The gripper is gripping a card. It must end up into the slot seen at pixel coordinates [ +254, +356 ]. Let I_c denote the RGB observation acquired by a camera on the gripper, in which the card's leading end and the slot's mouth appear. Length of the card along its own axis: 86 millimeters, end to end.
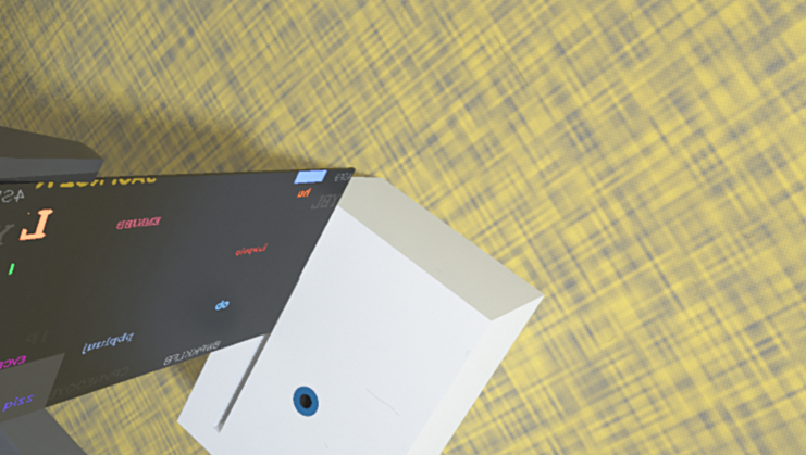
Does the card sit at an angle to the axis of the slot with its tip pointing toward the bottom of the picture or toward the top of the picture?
Up

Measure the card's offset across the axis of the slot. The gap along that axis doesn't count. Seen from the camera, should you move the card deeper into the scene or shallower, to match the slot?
Deeper

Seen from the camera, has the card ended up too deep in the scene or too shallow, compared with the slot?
Too shallow

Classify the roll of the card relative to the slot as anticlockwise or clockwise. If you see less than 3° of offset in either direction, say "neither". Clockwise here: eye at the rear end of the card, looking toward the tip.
neither

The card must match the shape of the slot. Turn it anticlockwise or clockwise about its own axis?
Anticlockwise

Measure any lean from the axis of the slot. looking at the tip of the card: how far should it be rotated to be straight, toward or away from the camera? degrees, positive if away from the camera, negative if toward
+4°

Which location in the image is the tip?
(310, 254)

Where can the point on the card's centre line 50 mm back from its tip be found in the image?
(146, 288)

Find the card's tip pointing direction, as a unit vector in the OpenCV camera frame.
[0.45, -0.14, 0.88]

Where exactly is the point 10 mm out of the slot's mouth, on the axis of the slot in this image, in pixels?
(229, 364)

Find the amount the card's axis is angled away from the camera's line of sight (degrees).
40°

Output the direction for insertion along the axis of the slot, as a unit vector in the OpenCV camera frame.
[0.40, -0.09, 0.91]

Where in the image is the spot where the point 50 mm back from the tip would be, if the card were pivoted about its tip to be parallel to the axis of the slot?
(156, 277)

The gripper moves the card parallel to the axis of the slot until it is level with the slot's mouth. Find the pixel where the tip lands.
(315, 253)

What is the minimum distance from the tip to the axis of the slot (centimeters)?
3.65 cm
